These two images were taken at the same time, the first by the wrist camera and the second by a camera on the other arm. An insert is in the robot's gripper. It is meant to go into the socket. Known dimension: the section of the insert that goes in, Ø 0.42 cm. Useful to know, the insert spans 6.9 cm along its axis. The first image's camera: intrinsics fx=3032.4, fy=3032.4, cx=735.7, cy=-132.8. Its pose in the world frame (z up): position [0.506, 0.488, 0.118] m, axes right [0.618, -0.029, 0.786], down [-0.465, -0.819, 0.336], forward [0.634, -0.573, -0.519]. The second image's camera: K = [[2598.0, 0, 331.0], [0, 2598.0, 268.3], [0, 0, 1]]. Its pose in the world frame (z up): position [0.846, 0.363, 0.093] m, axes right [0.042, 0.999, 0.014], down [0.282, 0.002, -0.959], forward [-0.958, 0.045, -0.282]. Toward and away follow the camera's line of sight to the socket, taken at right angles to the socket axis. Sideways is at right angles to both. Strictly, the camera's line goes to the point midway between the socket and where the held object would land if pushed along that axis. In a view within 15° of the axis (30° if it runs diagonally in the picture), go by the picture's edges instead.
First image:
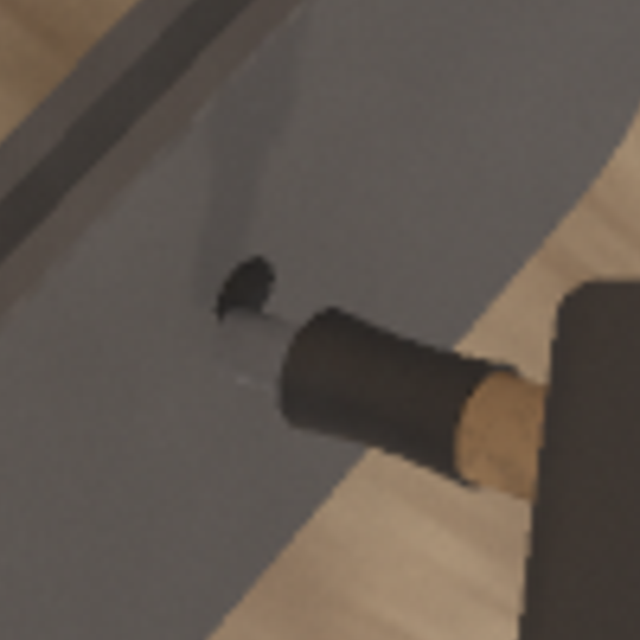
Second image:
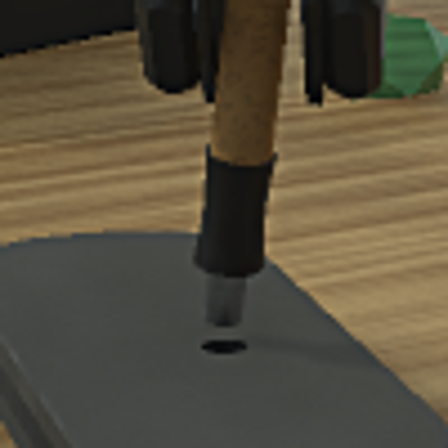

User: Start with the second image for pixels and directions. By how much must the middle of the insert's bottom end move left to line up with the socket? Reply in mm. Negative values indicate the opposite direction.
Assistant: -0.3
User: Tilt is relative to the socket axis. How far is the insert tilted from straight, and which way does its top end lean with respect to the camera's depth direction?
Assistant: 8 degrees, top end toward the camera
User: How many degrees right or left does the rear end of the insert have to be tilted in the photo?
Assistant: 6° left.
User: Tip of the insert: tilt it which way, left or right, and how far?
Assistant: 6° to the right
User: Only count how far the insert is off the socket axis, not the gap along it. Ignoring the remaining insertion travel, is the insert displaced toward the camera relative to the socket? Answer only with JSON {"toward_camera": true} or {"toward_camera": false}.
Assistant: {"toward_camera": false}
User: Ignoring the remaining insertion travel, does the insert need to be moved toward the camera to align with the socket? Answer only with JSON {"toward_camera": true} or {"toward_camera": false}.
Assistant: {"toward_camera": true}
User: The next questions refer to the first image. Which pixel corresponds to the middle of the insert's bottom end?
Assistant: (232, 339)
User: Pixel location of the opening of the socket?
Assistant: (245, 293)
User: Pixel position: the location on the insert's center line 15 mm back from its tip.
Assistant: (437, 409)
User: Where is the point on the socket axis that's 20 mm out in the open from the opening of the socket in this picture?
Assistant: (494, 438)
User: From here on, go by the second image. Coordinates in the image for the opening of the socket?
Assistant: (224, 346)
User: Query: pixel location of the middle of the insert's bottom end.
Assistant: (221, 319)
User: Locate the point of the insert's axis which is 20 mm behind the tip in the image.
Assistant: (242, 140)
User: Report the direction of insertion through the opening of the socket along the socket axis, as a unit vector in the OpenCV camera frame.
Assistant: [-0.01, 0.96, 0.28]
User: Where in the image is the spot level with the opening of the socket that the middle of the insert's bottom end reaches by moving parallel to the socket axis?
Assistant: (221, 337)
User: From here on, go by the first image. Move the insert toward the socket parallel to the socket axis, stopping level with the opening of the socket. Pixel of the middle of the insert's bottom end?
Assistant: (208, 325)
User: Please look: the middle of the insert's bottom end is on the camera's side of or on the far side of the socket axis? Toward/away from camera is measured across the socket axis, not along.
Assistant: camera's side
